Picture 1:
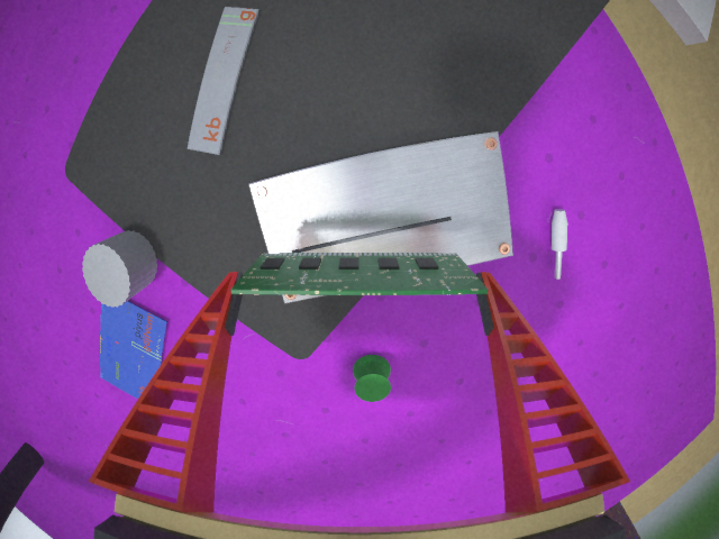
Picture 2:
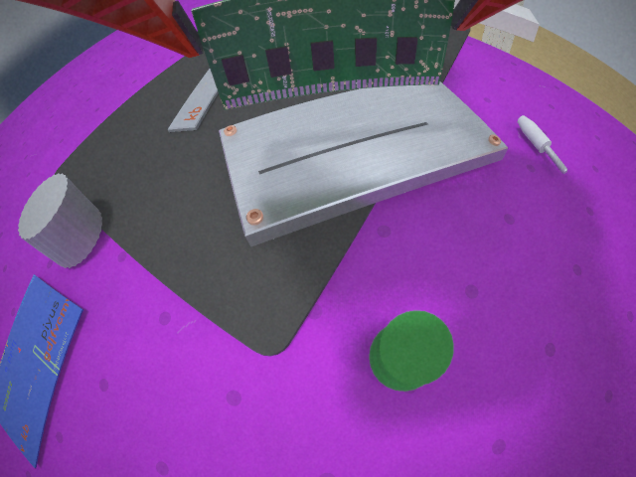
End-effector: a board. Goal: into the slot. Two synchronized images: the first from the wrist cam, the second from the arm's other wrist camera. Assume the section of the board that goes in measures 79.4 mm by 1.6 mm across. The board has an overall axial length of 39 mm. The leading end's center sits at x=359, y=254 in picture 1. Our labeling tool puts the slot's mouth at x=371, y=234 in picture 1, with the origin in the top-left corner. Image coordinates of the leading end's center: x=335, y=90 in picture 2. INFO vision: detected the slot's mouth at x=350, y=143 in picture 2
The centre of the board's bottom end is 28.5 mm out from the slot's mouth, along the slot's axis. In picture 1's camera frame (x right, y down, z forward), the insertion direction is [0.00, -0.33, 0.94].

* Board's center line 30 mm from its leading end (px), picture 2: x=331, y=11
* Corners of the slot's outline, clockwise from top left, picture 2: x=261, y=170, x=424, y=122, x=426, y=125, x=262, y=173
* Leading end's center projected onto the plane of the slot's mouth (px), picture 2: x=337, y=147
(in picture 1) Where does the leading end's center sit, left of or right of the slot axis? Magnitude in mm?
Left, 5.6 mm
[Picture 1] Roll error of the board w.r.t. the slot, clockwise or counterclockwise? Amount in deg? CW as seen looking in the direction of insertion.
Clockwise, 13 deg
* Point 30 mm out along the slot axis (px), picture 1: x=373, y=252
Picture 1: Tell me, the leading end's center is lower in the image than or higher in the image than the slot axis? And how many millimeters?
Lower, 1.2 mm
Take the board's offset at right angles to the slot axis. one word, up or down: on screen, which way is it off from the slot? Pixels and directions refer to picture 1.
down
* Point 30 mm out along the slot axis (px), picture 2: x=350, y=83
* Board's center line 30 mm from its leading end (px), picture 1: x=359, y=281
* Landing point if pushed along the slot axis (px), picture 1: x=359, y=237
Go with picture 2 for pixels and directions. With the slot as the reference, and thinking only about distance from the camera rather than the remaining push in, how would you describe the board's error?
Closer to the camera than the target
